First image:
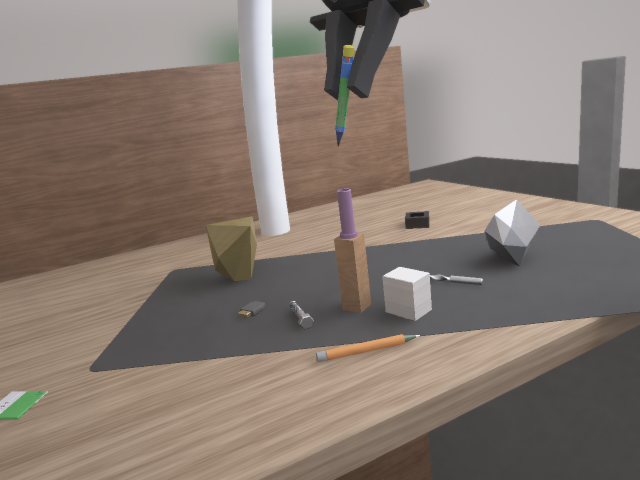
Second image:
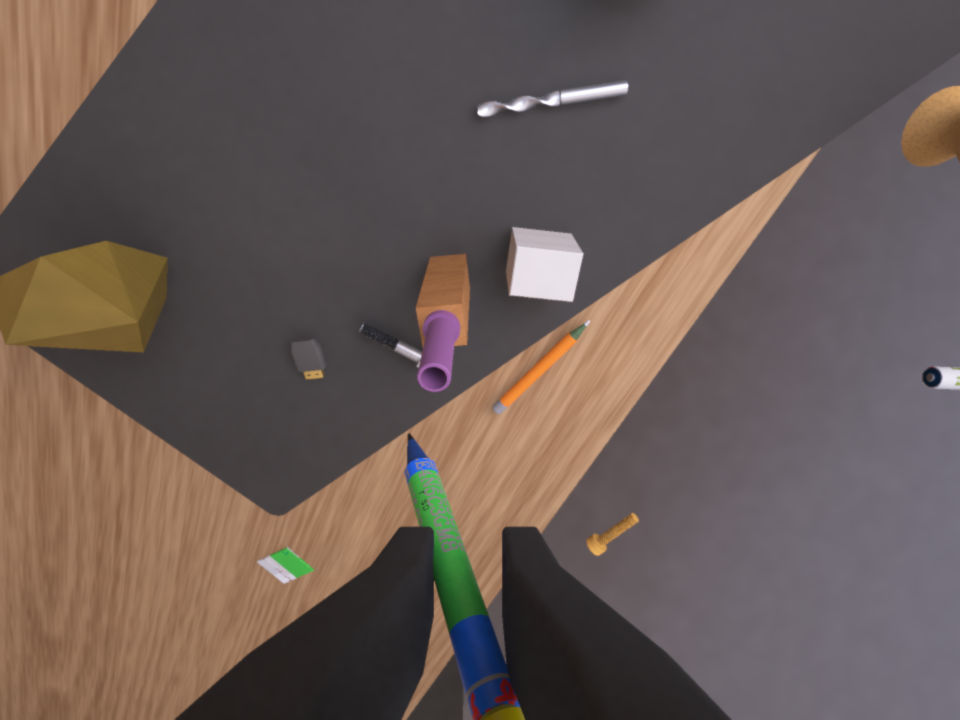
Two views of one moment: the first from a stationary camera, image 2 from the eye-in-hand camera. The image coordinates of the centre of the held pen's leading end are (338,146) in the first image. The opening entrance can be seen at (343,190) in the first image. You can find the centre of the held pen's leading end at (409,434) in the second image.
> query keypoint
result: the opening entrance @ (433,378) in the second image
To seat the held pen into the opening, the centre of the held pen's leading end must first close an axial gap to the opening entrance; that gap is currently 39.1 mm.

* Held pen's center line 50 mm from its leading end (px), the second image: (454,579)
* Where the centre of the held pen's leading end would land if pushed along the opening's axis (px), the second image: (422,368)
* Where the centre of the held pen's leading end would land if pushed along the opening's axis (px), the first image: (342,188)
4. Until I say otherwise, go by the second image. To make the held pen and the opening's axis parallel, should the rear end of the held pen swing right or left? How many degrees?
Left, 19°
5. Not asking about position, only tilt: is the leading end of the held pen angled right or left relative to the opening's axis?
Left
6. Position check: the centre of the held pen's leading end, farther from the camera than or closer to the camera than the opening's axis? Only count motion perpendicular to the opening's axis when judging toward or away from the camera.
Closer
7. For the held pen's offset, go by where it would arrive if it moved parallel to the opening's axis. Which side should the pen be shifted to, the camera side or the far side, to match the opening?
The far side, 3 mm.
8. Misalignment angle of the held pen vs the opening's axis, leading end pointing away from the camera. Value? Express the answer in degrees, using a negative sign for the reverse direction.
0
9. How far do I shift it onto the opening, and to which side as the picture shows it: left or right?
5 mm to the right
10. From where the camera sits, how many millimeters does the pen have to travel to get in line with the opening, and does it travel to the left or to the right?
5 mm, to the right
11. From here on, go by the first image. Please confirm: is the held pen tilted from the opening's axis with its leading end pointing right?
No
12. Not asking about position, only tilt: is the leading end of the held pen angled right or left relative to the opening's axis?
Left
